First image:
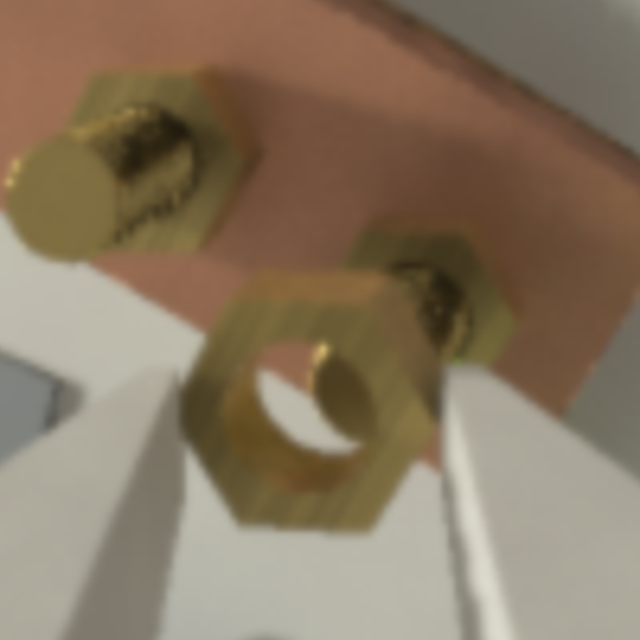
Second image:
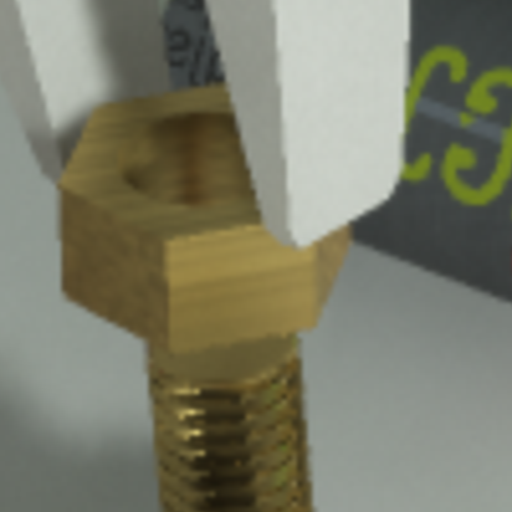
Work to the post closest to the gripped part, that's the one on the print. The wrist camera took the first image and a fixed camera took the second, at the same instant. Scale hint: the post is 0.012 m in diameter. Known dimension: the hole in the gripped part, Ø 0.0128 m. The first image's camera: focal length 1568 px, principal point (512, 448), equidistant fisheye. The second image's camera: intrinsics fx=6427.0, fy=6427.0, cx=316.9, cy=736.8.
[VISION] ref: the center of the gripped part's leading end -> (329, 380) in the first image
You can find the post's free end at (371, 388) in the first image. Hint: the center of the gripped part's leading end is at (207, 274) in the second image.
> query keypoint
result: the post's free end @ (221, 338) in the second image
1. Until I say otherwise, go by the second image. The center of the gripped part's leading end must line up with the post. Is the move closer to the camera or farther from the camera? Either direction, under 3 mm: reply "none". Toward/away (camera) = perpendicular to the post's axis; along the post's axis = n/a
Farther

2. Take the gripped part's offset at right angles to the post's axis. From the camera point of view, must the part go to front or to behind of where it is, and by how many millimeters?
To behind, 3.6 mm

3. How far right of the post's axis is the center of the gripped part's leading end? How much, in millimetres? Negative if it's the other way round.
-0.7

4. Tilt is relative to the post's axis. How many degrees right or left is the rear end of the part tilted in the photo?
3° right.

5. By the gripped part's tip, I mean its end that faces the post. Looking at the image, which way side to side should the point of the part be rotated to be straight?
Right

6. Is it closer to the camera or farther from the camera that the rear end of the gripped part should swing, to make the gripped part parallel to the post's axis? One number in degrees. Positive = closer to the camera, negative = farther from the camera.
-1
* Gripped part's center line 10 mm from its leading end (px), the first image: (299, 418)
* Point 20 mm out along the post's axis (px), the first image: (327, 460)
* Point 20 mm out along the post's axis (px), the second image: (201, 112)
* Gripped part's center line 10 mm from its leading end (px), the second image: (203, 161)
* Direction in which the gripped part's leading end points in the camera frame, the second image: [0.02, 0.79, 0.61]
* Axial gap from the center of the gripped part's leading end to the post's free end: 8.1 mm
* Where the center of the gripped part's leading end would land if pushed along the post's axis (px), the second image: (215, 365)
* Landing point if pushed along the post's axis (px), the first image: (347, 355)

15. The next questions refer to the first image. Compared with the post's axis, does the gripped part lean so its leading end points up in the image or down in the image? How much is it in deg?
Up, 1°

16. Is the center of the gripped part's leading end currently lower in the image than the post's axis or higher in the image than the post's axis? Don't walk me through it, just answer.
Higher

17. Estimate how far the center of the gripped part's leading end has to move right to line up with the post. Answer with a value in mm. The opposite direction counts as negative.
2.1

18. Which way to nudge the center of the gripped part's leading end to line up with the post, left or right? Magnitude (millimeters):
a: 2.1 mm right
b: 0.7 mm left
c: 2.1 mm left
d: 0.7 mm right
a
